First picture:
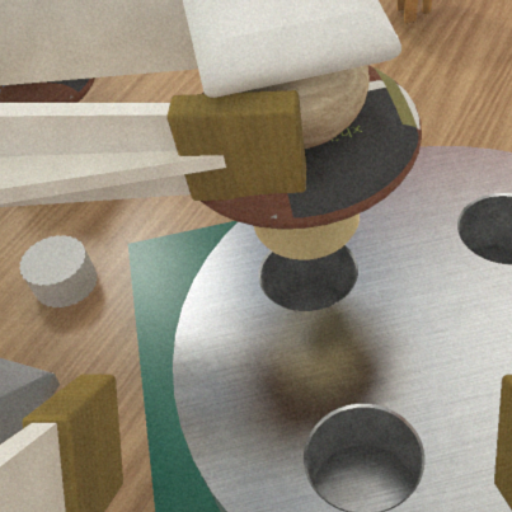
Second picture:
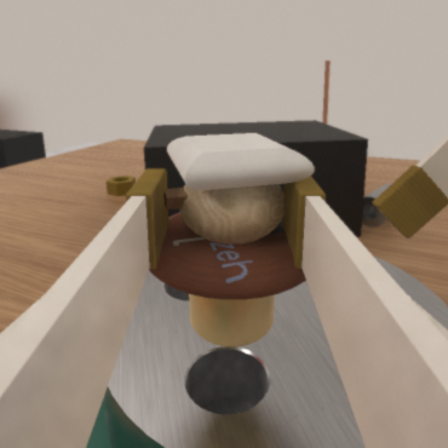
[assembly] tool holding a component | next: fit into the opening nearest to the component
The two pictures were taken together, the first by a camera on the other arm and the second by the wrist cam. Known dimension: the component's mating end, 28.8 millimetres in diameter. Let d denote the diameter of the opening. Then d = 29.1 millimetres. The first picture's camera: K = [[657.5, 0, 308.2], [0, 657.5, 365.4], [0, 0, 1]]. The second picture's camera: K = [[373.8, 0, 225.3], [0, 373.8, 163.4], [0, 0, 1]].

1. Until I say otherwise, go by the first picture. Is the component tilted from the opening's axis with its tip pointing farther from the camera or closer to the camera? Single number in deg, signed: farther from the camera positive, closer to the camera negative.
1
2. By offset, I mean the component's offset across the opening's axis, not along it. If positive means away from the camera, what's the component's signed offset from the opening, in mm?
-2 mm
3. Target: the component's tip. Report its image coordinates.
[306, 221]
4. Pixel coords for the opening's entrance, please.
[308, 271]
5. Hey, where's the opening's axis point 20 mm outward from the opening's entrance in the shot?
[302, 223]
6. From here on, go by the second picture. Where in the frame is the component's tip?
[231, 318]
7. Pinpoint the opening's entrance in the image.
[227, 376]
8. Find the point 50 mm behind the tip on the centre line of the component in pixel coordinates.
[232, 179]
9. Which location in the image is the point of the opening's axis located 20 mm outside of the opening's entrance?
[226, 328]
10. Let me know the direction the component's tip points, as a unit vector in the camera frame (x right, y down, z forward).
[0.00, 0.97, 0.25]
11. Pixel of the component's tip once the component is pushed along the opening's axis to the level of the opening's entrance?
[232, 373]
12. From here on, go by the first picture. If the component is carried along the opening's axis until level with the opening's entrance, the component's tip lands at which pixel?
[312, 276]
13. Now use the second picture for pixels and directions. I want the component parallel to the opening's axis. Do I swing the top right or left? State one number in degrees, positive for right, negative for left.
-1
